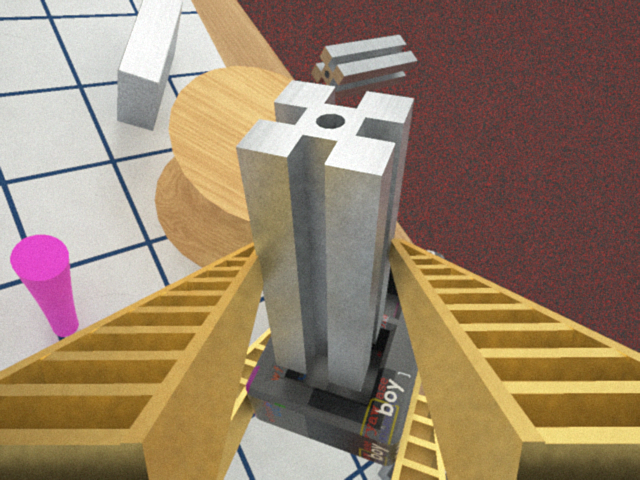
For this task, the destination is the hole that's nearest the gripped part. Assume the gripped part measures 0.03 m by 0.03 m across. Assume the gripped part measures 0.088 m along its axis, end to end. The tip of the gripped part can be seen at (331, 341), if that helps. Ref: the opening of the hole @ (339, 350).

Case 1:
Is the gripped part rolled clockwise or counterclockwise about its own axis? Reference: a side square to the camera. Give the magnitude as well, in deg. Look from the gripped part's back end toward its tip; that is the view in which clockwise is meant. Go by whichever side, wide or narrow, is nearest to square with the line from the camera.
clockwise, 19 deg

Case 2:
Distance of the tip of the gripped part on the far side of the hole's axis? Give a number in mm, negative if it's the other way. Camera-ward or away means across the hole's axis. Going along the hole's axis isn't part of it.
-1.8

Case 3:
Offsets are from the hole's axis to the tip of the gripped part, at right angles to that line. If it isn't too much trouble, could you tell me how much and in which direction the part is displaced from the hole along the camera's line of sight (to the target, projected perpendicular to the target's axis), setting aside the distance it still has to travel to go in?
1.8 mm toward the camera

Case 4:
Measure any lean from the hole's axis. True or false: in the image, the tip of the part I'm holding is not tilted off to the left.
False

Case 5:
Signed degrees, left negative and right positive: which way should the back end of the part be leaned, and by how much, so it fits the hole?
-2°

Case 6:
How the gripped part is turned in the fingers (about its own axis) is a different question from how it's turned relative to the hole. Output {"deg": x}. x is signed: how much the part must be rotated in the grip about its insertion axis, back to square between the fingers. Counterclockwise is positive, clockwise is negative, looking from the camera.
{"deg": 19}

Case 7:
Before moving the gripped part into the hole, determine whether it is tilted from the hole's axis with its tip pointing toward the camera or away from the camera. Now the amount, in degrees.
away, 1 deg
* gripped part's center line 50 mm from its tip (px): (331, 245)
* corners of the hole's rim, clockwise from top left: (314, 306), (391, 327), (368, 402), (283, 374)
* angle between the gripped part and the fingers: 63 deg
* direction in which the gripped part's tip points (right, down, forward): [0.02, 0.69, 0.72]
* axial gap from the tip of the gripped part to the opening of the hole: 9.3 mm
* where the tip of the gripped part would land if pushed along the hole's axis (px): (332, 354)
